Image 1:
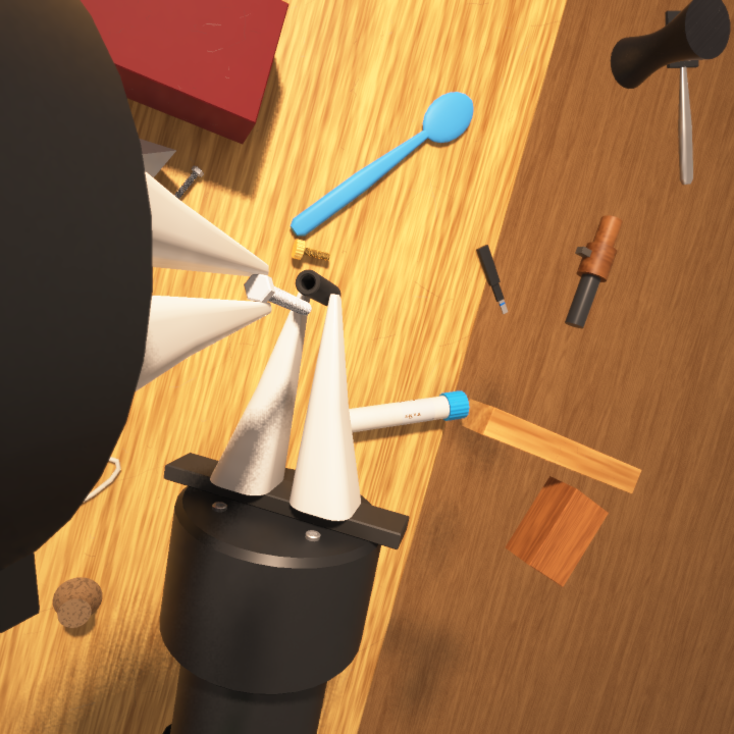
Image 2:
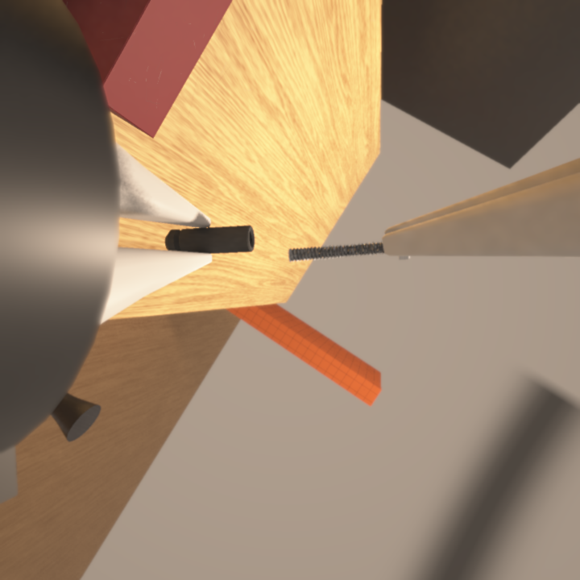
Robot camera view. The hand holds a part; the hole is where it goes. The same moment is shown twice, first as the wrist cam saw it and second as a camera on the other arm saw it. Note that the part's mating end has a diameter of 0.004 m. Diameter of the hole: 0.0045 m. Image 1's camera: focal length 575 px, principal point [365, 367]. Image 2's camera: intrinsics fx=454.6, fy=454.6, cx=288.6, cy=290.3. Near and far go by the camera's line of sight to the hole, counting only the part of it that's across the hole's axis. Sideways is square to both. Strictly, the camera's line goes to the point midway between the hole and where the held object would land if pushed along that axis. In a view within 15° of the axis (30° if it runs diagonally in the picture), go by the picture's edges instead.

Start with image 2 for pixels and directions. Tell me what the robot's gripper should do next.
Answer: Tilt the part's rear end 2° toward the bottom of the picture, pivoting on its leading end. Move the part 0.5 cm toward the top of the picture and 0.9 cm to the far side. Then guide it straight in.
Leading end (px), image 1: [305, 308]
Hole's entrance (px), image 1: [307, 282]
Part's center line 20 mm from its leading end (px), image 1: [277, 296]
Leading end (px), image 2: [289, 255]
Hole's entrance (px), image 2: [251, 238]
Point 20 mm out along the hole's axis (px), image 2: [317, 235]
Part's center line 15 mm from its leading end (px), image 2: [343, 250]
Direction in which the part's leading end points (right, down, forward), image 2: [-0.98, 0.07, 0.17]
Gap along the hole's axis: 1.3 cm
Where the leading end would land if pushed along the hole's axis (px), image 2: [244, 257]
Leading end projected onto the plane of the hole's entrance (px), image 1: [318, 314]

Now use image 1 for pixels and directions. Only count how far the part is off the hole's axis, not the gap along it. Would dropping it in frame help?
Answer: No

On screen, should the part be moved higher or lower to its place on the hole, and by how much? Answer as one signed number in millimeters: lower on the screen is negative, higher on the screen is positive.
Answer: +7 mm

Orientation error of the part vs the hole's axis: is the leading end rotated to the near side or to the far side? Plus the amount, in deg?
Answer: 2° to the near side

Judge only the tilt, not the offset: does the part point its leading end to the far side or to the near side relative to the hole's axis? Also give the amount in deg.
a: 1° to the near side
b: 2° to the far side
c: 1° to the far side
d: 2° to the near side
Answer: d
